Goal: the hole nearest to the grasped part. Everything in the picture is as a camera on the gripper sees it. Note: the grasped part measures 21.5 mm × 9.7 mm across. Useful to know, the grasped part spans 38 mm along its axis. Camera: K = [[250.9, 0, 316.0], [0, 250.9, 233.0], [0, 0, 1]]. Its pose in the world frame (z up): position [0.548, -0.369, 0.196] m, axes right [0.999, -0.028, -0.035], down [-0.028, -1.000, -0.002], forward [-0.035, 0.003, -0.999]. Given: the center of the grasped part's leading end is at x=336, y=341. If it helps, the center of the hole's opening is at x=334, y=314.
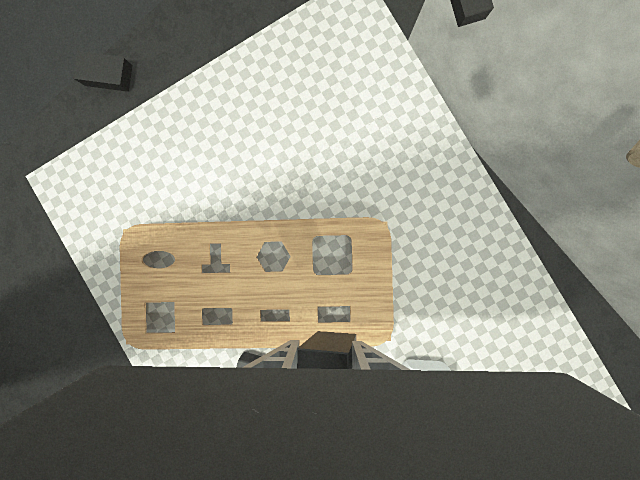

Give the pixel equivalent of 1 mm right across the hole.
1.4
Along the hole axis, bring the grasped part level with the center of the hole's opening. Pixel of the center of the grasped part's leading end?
x=334, y=315
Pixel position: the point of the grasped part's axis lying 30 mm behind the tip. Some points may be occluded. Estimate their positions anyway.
x=325, y=357
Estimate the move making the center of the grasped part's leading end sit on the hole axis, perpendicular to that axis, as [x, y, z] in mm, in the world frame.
[0.0, 0.4, 0.0]
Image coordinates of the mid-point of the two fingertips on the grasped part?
x=325, y=359
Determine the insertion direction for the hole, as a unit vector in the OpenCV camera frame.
[0.03, 0.00, 1.00]
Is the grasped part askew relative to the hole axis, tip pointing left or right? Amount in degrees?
Right, 11 degrees
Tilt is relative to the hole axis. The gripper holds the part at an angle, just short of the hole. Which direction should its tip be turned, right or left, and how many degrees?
Left, 11 degrees
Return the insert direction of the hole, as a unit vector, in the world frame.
[0.00, 0.00, -1.00]
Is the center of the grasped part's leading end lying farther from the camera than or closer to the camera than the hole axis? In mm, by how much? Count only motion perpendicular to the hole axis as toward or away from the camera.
Farther, 0.4 mm
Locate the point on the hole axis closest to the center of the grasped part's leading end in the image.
x=336, y=340
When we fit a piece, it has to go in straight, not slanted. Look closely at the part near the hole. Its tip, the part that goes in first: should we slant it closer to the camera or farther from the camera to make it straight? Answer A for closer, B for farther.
A
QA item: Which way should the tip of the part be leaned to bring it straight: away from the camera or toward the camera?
The tip should be leaned 11° toward the camera.
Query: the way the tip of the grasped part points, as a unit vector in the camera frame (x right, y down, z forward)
[0.24, 0.18, 0.96]
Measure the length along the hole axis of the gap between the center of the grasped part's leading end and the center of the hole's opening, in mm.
44.3 mm
